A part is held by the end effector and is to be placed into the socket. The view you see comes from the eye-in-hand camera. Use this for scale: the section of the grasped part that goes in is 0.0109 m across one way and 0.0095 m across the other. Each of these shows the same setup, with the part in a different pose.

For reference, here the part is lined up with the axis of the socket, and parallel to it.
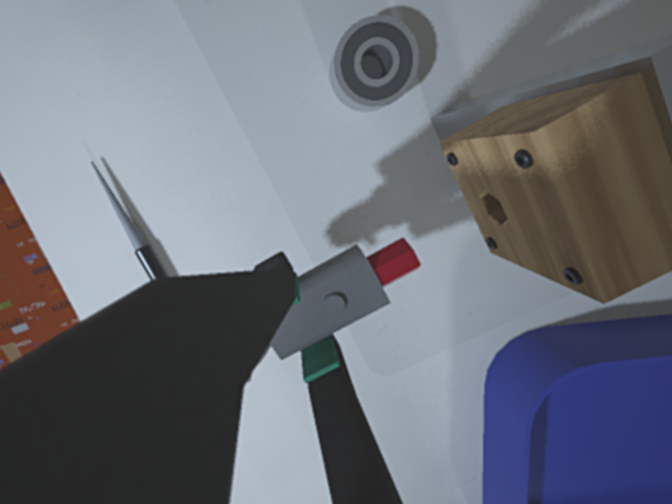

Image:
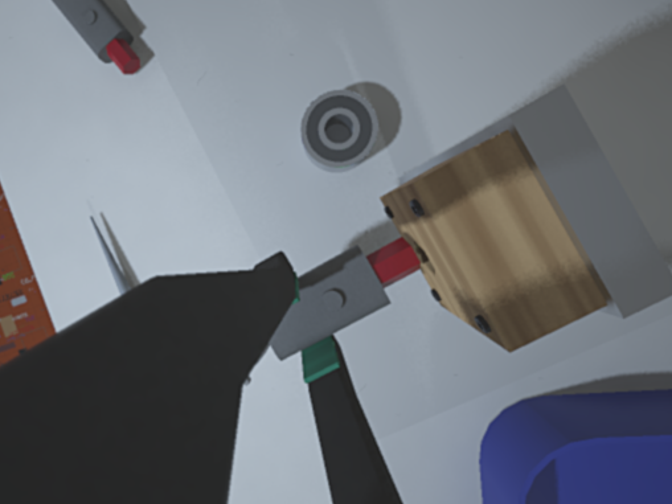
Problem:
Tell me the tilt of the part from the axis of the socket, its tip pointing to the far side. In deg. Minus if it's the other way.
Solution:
0
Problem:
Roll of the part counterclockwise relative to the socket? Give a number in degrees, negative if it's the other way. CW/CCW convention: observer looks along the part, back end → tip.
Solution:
-1

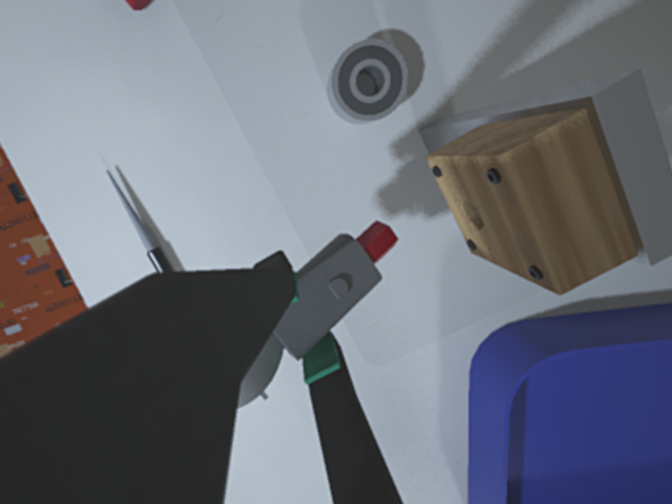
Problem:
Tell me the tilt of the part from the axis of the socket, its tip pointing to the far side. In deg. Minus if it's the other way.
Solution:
18
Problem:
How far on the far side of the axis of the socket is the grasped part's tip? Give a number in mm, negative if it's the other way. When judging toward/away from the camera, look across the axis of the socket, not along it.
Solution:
-3.1
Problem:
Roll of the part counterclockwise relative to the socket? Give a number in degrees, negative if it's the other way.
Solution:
2

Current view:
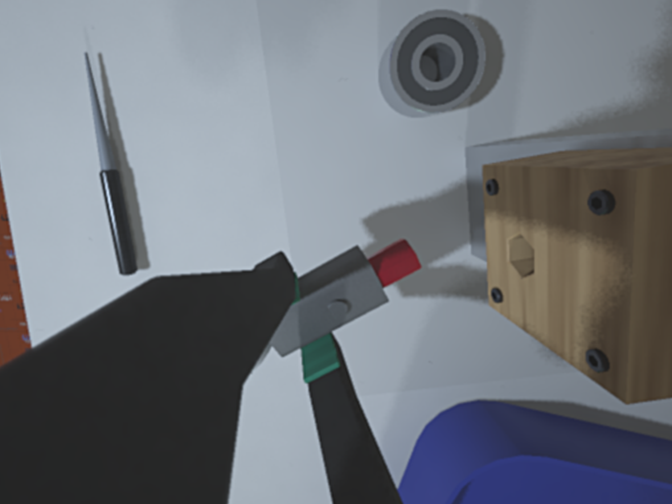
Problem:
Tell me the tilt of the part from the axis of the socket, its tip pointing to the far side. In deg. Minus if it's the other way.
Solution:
-7
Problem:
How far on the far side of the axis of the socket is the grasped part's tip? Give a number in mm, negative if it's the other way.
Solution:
16.4
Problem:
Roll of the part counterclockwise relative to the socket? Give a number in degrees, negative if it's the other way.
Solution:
-17

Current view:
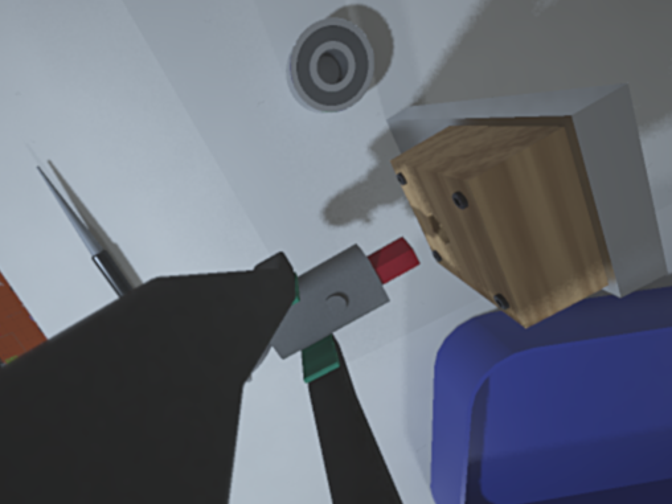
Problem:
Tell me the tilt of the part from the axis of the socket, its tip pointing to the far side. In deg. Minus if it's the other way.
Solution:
0
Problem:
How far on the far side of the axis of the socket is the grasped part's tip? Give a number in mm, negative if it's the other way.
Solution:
-2.7
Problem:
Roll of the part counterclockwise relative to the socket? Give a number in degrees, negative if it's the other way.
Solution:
2

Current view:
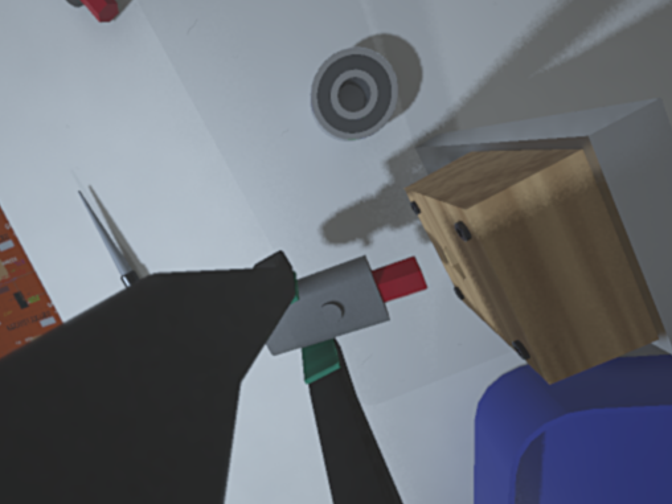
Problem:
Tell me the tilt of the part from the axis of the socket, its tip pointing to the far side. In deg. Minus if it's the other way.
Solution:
-2
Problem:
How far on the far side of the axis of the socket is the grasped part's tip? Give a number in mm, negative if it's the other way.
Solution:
0.4
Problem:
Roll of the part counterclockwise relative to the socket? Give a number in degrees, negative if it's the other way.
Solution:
-1

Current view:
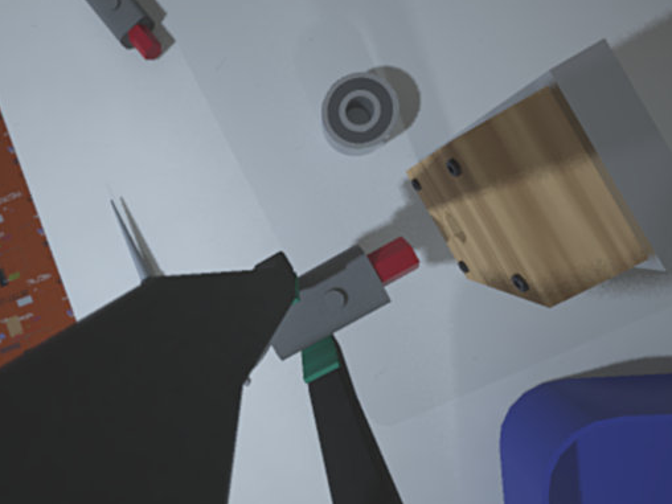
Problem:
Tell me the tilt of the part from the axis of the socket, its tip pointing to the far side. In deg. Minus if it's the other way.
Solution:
2
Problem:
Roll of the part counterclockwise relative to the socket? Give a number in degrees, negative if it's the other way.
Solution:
-4

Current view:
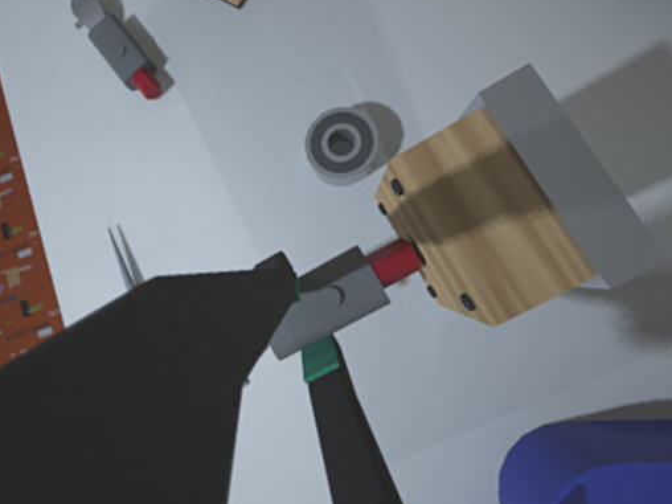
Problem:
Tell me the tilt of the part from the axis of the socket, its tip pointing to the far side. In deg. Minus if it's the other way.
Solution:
0
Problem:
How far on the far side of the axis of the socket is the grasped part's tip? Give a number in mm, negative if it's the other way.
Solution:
-0.1
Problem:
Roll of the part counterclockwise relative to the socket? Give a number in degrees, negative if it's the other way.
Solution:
0
